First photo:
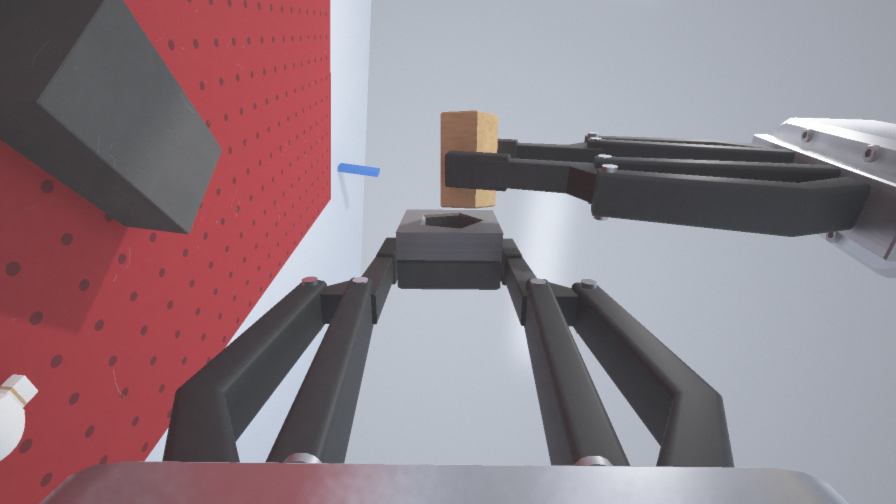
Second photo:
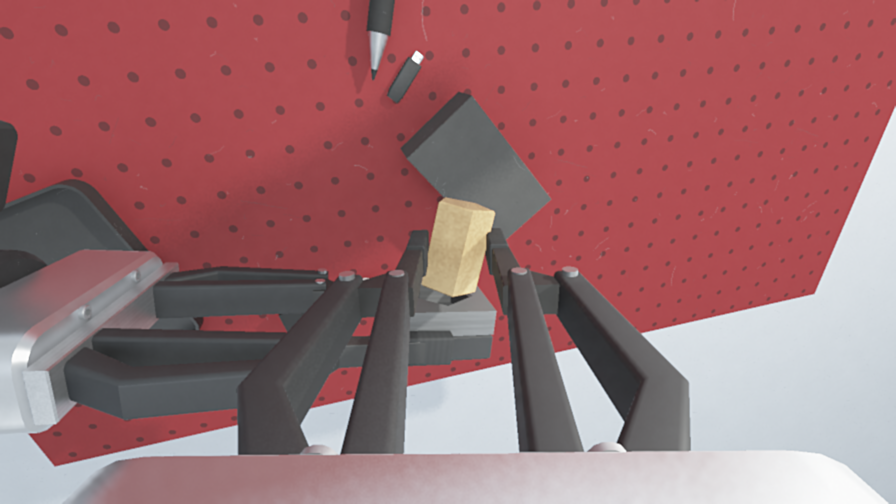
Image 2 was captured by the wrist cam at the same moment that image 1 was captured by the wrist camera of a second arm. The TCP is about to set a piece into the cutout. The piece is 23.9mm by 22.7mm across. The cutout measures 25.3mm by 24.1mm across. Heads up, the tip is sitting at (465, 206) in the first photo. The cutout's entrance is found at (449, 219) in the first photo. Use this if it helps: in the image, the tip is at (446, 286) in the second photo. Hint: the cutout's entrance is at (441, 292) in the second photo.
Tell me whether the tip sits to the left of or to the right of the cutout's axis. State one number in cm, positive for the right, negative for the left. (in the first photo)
0.66
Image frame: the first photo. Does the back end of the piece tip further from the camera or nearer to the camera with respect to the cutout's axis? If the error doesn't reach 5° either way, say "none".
Further
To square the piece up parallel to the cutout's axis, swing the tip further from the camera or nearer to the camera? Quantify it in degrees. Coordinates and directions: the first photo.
8° further
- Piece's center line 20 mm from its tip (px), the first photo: (466, 157)
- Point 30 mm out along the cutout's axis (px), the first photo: (450, 146)
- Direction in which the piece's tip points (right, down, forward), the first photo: [-0.01, 0.98, 0.19]
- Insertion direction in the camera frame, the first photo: [-0.01, 0.95, 0.32]
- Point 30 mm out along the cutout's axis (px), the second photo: (446, 228)
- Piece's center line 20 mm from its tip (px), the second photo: (456, 242)
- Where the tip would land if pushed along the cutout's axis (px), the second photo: (445, 298)
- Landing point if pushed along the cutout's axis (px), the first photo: (465, 219)
